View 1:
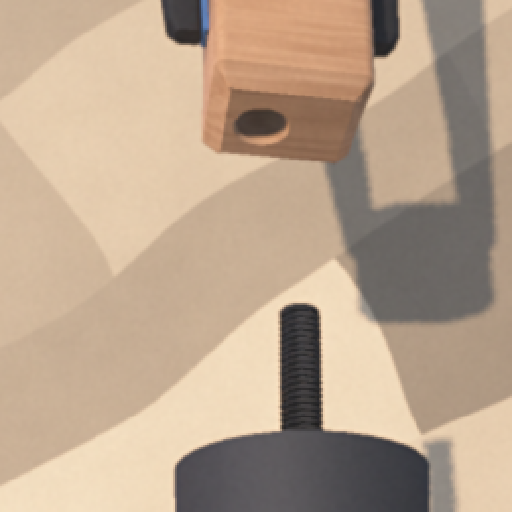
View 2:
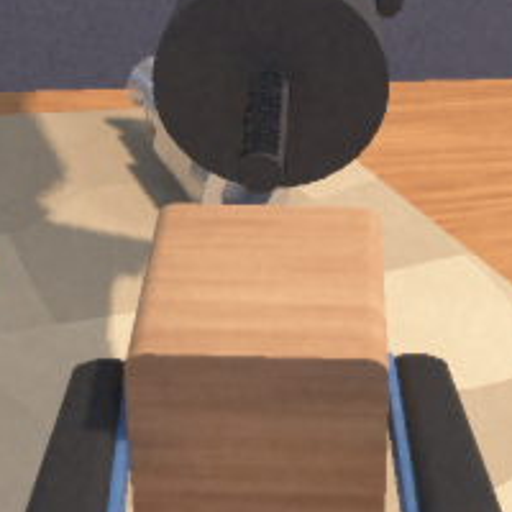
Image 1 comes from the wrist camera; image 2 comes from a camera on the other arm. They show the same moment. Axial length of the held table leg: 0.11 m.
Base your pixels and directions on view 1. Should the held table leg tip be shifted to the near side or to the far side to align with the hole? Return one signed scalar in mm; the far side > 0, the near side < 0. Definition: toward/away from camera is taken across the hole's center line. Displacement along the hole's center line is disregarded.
-5

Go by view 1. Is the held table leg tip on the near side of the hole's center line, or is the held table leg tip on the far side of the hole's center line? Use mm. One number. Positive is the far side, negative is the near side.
5

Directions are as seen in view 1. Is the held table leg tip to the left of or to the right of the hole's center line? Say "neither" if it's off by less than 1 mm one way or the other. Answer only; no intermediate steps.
right

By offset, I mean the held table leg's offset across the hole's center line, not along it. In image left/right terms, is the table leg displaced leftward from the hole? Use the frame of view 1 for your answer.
No
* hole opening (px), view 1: [261, 127]
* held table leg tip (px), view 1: [299, 312]
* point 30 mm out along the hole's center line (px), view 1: [263, 319]
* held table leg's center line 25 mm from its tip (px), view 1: [302, 485]
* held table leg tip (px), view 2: [260, 174]
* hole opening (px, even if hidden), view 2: [303, 276]
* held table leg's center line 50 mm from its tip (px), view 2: [278, 8]
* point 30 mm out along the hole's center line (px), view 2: [308, 132]
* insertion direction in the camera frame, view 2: [-0.05, 0.38, -0.92]
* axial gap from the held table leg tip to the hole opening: 26 mm
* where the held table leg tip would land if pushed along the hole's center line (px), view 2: [248, 306]
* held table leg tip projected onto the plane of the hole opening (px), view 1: [296, 147]
